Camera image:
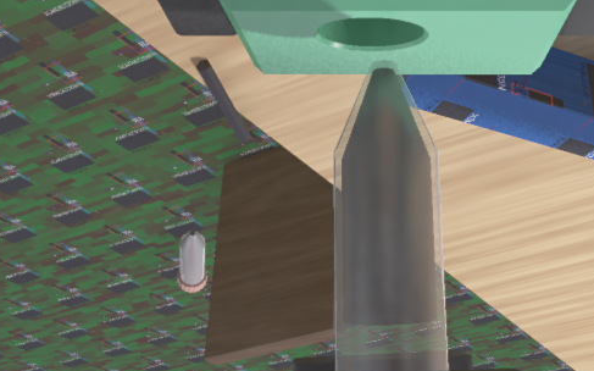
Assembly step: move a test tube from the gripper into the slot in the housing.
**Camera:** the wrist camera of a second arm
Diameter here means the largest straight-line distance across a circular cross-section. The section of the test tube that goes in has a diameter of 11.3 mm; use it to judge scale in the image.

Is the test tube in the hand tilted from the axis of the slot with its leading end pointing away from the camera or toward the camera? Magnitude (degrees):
Away, 5°
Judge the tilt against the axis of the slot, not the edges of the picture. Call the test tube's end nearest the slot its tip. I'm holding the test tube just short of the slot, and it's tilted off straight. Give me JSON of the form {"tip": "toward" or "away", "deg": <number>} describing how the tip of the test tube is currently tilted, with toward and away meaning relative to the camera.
{"tip": "away", "deg": 5}
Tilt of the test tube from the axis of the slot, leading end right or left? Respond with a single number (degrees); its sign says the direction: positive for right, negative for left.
-2
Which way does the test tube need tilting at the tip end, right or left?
Right
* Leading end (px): (383, 64)
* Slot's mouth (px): (371, 35)
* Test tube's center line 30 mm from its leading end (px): (391, 343)
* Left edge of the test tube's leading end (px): (370, 64)
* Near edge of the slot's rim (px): (370, 18)
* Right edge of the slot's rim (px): (424, 35)
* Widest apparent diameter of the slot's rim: 107 px
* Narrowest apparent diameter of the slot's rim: 31 px
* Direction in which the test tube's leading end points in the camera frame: [-0.03, -0.94, 0.33]
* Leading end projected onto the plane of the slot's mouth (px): (383, 37)
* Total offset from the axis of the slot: 1.5 mm
